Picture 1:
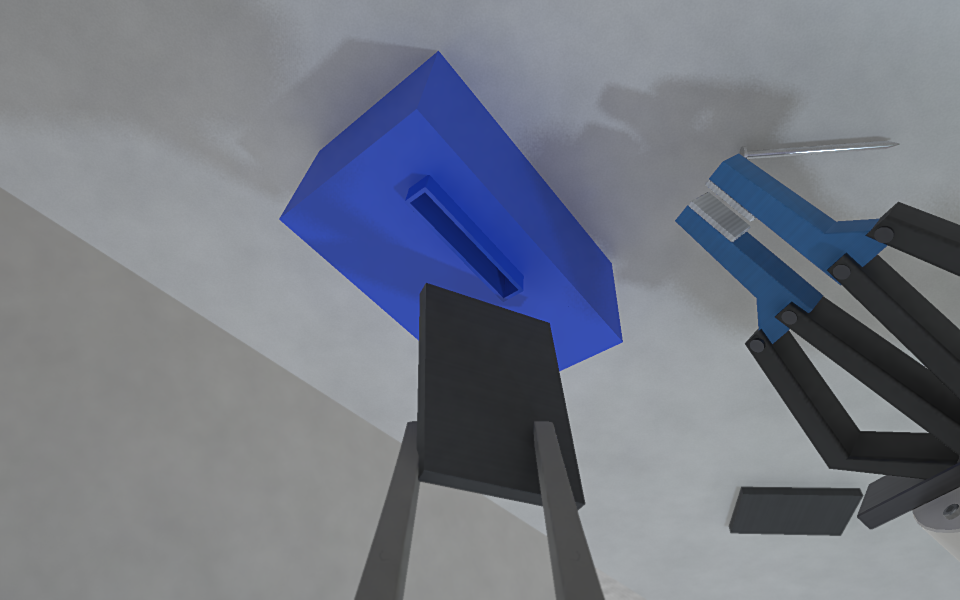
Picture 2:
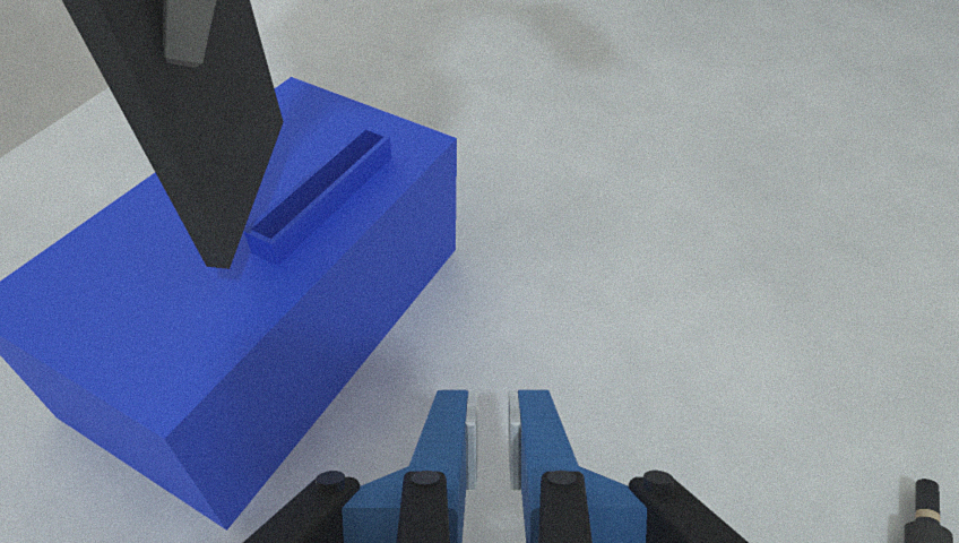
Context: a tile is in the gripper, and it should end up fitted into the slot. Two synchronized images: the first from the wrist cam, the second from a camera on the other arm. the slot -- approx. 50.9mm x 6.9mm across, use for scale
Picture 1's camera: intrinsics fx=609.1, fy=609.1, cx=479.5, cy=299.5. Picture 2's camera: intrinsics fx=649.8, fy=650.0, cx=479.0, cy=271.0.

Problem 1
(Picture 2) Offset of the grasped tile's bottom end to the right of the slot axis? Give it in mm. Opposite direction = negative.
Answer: -19.3
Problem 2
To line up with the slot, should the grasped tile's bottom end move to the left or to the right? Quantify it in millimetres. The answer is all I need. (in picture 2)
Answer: right, 19.3 mm
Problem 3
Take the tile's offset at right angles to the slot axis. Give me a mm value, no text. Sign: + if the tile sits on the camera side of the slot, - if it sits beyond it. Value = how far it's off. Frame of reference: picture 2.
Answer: 8.5
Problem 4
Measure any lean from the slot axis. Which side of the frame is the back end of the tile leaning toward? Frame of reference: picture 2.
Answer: Left
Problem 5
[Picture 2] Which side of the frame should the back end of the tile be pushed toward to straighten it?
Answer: Right
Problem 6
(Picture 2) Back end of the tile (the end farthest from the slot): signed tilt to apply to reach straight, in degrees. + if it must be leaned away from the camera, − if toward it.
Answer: 8°
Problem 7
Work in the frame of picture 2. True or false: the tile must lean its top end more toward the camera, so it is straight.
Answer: False
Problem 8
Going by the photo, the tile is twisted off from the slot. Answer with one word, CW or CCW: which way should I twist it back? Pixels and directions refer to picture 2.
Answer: CW
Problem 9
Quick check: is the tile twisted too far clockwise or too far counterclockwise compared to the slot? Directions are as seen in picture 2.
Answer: counterclockwise
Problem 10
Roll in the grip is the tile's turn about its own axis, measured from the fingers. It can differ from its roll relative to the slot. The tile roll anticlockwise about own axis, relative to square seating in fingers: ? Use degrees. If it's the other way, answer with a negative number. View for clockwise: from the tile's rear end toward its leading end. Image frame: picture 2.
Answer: -27
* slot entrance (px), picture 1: (466, 248)
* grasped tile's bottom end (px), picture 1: (486, 308)
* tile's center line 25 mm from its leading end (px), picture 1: (491, 361)
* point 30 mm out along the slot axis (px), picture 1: (457, 305)
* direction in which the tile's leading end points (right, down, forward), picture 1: [-0.06, -0.69, 0.73]
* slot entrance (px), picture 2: (322, 179)
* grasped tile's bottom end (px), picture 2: (248, 188)
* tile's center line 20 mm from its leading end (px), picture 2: (226, 131)
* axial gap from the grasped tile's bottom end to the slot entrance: 8.5 mm
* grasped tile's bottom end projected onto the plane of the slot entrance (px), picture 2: (255, 213)
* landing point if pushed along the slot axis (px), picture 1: (488, 292)
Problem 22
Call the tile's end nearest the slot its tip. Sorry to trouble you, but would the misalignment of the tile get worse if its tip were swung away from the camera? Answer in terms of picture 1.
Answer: No
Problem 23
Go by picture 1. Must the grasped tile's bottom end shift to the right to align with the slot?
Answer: no
